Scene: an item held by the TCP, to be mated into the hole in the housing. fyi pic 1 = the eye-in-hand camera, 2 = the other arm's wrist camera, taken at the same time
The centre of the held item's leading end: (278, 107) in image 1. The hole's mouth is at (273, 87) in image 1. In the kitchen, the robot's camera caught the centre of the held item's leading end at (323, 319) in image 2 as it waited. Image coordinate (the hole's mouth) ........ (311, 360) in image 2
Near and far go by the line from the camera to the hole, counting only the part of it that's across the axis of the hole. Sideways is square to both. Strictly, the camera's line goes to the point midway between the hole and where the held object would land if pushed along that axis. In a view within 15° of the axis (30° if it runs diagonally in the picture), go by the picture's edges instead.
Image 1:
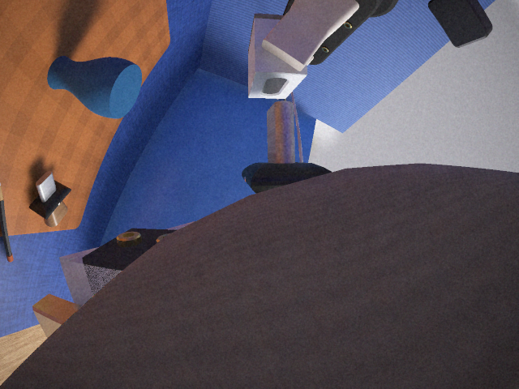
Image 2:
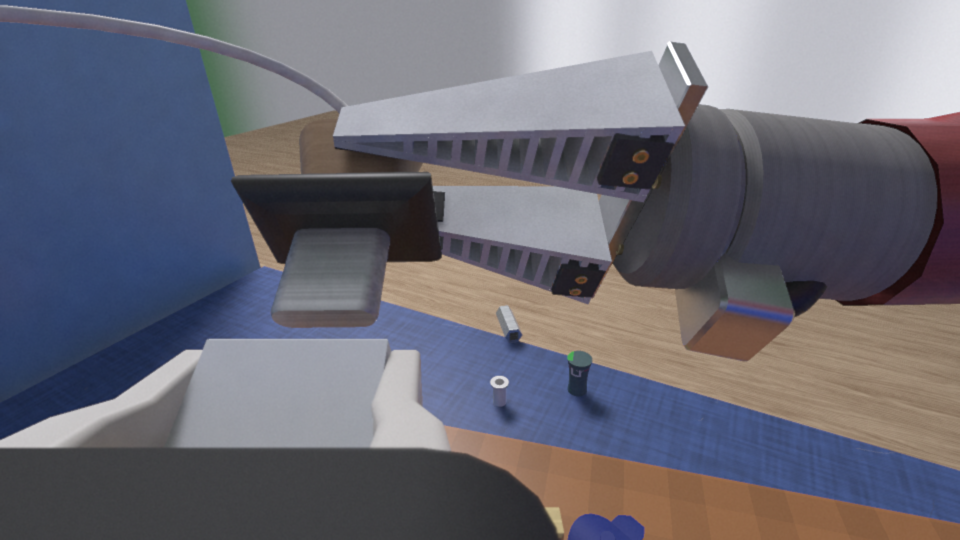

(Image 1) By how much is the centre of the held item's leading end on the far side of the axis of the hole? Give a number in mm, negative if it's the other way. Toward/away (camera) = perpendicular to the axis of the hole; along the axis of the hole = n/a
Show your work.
Image 1: leading end at (278, 107), hole at (273, 87)
Image 2: leading end at (323, 319), hole at (311, 360)
Let g be the gap along the axis, d the offset away from image 1's camera, and s the offset to the right in image 1
s ≈ 2.6 mm
In image 1 it looks 10.4 mm out along the axis: 0.95 g + 0.31 d = 10.4
In image 2 it looks 0.6 mm across the axis (right is positive): -0.98 d - 0.18 s = 0.6
Solving: g = 11.3 mm, d = -1.1 mm
Final answer: -1.1

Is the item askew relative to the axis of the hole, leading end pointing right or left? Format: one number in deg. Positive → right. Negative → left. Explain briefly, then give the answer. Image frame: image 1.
Leading end at (278, 107)
30 mm back along its center line: (280, 164)
If it were straight, that would be at (279, 164)
The difference has a component of 0.5 px right
At about 1.93 px/mm, that's 0.5 / 1.93 = 0.3 mm
Its tail end leans asin(0.3 / 30) = 1° that way, so its leading end points left
Final answer: -1

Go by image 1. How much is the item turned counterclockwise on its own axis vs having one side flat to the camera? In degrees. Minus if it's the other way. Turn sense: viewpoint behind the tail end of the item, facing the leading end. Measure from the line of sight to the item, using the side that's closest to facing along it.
-13

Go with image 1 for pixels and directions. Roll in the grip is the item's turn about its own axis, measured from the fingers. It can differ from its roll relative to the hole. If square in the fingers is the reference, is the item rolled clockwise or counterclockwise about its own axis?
Clockwise

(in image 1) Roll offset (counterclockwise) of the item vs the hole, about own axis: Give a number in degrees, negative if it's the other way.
-1
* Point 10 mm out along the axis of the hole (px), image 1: (273, 105)
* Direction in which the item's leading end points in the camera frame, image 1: [-0.02, -0.99, -0.16]
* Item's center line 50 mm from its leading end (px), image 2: (353, 191)
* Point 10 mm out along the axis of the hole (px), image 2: (319, 327)
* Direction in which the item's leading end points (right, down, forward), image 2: [0.00, 0.79, -0.61]
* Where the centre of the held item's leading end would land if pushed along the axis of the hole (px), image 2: (314, 356)
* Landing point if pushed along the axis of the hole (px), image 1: (278, 87)

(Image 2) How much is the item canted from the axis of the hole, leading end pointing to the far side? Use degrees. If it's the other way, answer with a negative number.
1

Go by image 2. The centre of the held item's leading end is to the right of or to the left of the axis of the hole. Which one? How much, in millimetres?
Right, 0.6 mm
